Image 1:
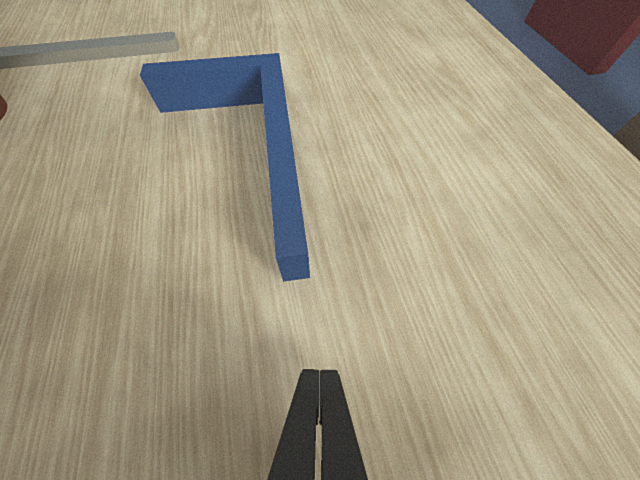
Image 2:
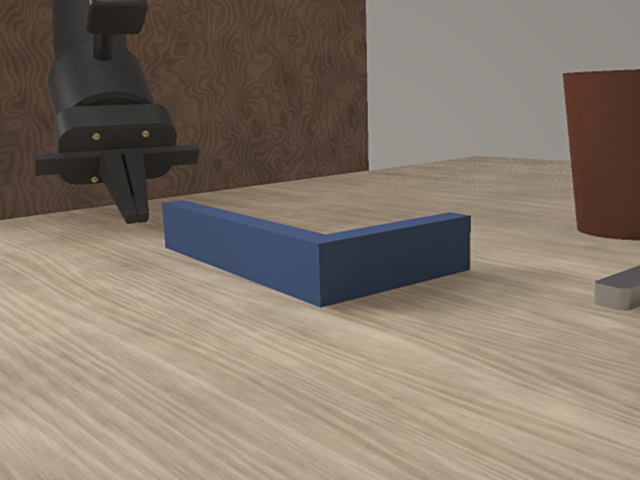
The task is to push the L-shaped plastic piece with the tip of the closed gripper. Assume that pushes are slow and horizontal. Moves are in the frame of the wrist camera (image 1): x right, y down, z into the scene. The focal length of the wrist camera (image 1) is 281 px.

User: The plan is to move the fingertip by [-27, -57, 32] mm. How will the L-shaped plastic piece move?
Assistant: It slides along with almost no turn.

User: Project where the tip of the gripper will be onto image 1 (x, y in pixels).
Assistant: [268, 238]
